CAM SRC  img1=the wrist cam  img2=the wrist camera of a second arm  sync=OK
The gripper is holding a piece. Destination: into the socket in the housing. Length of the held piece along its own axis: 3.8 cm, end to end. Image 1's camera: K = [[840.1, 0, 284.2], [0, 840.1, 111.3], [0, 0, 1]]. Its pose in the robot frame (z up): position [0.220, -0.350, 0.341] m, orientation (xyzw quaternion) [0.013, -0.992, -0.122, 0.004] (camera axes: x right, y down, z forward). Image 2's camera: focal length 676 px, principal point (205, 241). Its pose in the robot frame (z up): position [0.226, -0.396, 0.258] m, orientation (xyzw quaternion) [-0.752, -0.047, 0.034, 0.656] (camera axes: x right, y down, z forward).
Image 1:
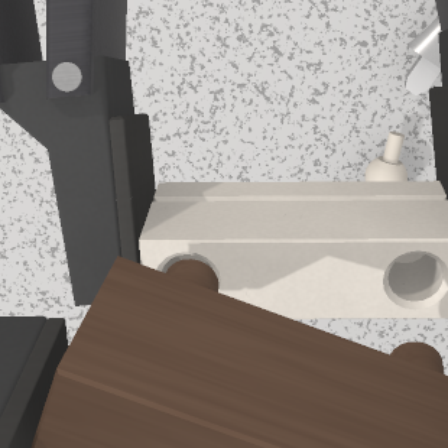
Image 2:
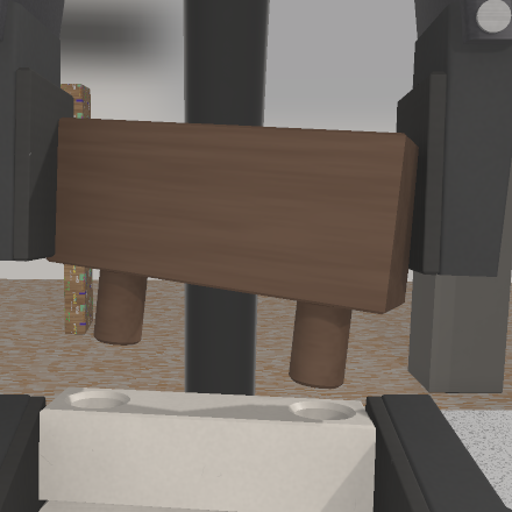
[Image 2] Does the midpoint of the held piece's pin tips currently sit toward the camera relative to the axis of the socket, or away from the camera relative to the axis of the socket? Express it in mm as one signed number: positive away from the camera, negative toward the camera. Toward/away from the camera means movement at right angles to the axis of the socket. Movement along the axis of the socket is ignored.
3.3

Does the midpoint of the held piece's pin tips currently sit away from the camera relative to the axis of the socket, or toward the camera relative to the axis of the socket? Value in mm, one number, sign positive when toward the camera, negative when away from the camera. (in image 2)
-3.3

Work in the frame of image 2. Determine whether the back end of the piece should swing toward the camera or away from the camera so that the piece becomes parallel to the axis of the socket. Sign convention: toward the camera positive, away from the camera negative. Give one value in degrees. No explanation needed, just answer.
-0.7

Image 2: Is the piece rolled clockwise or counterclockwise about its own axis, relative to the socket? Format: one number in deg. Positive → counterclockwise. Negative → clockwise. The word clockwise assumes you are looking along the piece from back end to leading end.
-20.6

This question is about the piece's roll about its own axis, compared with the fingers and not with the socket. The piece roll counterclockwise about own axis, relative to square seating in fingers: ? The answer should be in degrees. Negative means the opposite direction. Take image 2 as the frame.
-20.6

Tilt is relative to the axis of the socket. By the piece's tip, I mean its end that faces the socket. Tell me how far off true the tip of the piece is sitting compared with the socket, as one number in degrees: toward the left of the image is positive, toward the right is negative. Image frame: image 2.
4.5°

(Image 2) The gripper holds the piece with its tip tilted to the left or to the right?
The tip is tilted to the left.

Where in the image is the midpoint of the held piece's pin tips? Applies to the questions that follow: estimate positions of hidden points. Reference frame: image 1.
(304, 322)

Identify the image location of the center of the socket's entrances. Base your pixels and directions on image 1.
(301, 281)

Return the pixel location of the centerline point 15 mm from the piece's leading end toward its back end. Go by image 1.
(297, 384)

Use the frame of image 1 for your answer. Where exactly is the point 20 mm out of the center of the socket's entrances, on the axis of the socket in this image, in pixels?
(304, 358)

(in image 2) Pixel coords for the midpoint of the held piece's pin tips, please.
(209, 360)

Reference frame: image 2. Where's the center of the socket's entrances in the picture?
(208, 404)

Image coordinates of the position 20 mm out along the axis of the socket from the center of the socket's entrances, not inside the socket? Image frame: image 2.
(211, 282)

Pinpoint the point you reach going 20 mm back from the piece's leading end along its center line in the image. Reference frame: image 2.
(222, 241)

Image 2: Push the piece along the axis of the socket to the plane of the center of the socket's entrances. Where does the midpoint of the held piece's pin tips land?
(208, 399)

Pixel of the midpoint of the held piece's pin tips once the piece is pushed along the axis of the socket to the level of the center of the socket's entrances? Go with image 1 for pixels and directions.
(303, 298)

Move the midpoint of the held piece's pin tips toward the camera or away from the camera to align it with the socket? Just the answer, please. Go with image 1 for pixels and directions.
toward
